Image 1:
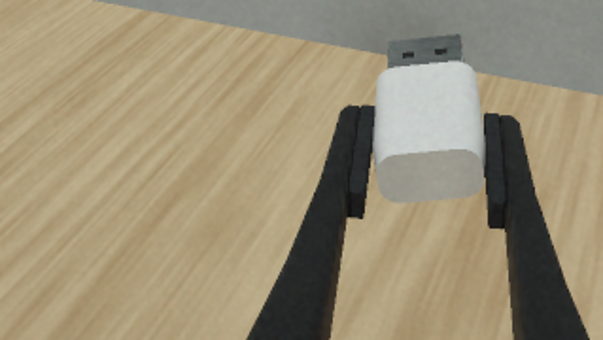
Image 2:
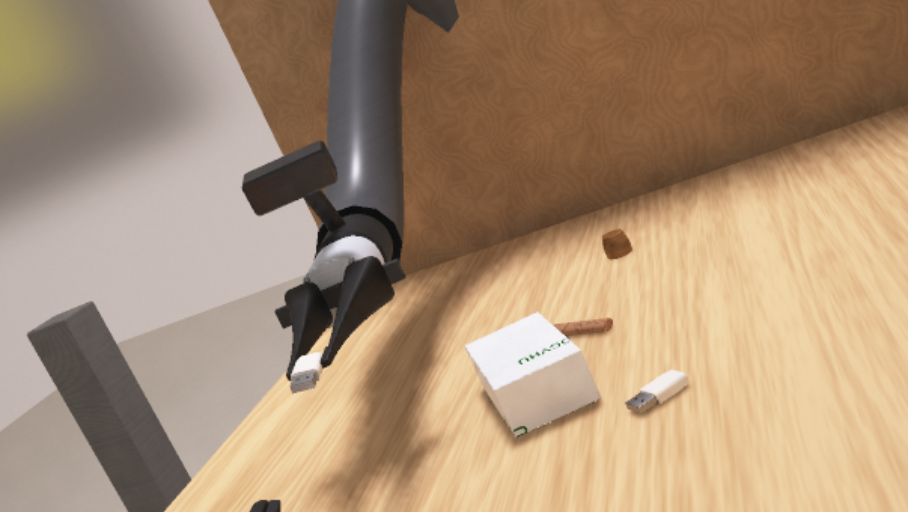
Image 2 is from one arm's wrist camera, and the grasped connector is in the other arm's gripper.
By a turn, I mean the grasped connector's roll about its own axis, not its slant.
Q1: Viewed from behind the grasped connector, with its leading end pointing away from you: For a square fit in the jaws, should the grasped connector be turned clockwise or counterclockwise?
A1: clockwise
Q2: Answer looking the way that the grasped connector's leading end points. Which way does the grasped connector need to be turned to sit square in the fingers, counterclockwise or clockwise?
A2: clockwise
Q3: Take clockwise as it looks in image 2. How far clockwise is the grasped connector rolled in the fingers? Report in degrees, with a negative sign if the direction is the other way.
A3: 9
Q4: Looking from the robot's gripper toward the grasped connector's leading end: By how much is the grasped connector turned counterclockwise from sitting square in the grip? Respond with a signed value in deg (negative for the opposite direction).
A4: 9
